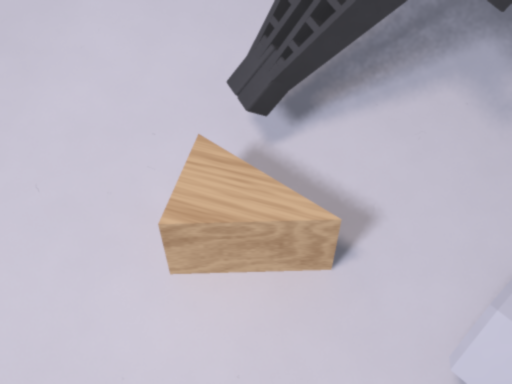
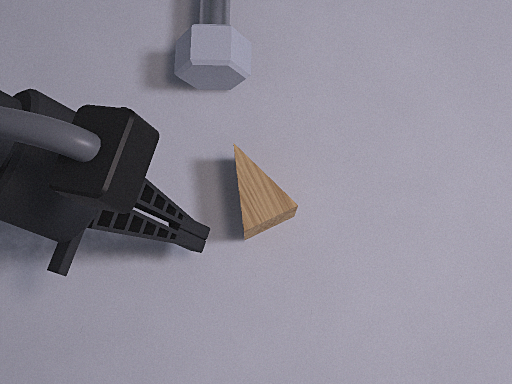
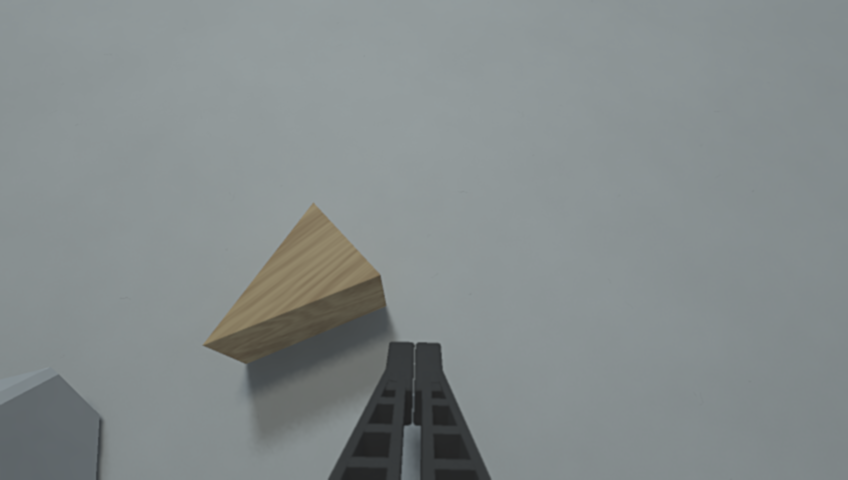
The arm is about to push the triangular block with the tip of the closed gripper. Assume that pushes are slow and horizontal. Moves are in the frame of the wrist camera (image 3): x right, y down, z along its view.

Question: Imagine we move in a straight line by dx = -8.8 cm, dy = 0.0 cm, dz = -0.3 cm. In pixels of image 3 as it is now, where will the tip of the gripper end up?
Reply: (170, 361)

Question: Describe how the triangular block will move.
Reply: It slides along with almost no turn.

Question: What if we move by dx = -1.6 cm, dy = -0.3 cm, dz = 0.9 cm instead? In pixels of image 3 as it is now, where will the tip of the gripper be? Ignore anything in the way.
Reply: (374, 343)

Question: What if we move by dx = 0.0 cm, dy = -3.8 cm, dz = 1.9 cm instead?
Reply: (415, 252)

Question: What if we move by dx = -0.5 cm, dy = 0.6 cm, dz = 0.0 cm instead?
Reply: (400, 373)

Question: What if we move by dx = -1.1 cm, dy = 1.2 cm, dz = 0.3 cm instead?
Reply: (384, 387)

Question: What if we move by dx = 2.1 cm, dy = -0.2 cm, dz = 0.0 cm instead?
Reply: (471, 351)

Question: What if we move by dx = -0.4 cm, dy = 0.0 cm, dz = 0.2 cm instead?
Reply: (403, 356)
